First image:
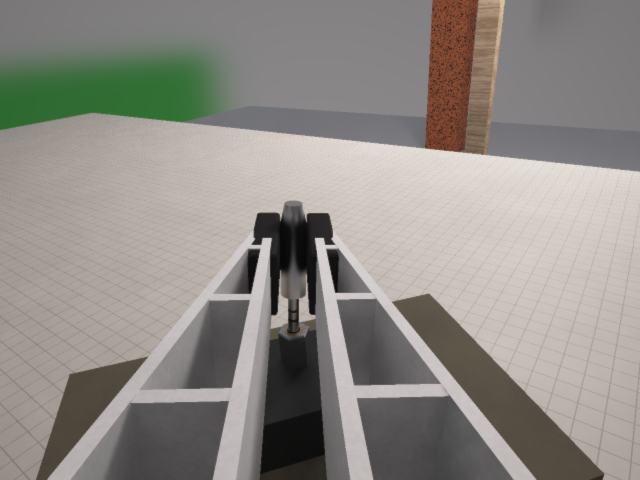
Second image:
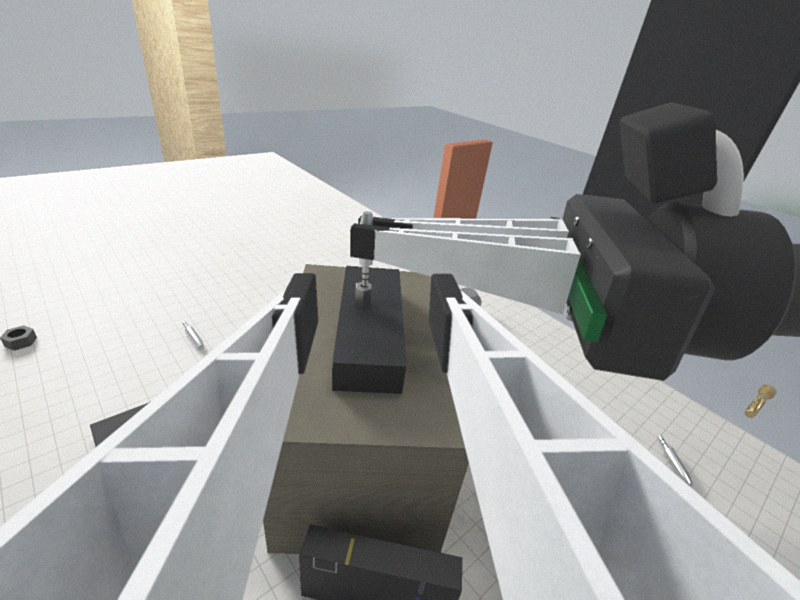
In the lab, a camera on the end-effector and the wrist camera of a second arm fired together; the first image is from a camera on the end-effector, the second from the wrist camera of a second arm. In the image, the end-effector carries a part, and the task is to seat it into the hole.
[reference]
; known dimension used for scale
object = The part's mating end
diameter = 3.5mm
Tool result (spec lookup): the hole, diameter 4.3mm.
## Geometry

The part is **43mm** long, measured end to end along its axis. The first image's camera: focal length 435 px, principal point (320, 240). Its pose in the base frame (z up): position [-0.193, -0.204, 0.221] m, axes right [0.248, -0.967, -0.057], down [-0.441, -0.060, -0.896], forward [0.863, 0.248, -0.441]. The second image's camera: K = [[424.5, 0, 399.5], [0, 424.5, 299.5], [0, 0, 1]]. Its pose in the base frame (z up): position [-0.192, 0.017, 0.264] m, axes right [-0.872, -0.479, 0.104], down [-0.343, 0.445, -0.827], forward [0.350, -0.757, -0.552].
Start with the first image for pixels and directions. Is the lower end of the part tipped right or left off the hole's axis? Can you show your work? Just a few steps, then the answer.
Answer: Lower end at (293, 330)
30 mm back along its center line: (293, 245)
If it were straight, that would be at (284, 248)
The difference has a component of 8.8 px right
At about 3.39 px/mm, that's 8.8 / 3.39 = 2.6 mm
Its back end leans asin(2.6 / 30) = 5° that way, so its lower end points left
So: left
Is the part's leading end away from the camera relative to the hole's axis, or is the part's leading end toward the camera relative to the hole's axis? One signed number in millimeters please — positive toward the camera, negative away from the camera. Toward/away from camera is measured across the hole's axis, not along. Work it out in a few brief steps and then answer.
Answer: The first image: lower end at (293, 330), hole at (293, 329)
The second image: lower end at (365, 285), hole at (363, 285)
Let g be the gap along the axis, d the offset away from the first image's camera, and s the offset to the right in the first image
s ≈ -0.1 mm
In the first image it looks -0.2 mm out along the axis: 0.79 g + 0.61 d = -0.2
In the second image it looks 0.7 mm across the axis (right is positive): -0.99 d + 0.17 s = 0.7
Solving: g = 0.3 mm, d = -0.7 mm
So: 0.7
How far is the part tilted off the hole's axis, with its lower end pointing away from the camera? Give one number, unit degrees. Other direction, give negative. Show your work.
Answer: Lower end at (293, 330)
30 mm back along its center line: (293, 245)
If it were straight, that would be at (284, 248)
The difference has a component of 2.0 px away from the camera
At about 1.52 px/mm, that's 2.0 / 1.52 = 1.3 mm
Its back end leans asin(1.3 / 30) = 2° that way, so its lower end points toward the camera
So: -2
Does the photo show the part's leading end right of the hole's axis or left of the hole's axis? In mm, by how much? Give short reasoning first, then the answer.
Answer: Lower end at (293, 330), hole at (293, 329)
Gap along the axis ≈ 0.3 mm
Pushed straight in, it lands at (293, 331)
Its miss has a component of 0.3 px left
Scale that way ≈ 3.08 px/mm
Offset = 0.3 / 3.08 = 0.1 mm
So: left, 0.1 mm
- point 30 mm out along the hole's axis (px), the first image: (285, 248)
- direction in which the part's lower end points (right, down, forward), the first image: [-0.02, 0.92, 0.39]
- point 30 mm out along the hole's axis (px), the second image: (367, 238)
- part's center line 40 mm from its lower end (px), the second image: (367, 218)
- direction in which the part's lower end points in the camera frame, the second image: [-0.07, 0.88, 0.47]
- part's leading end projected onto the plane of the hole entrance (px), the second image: (365, 286)
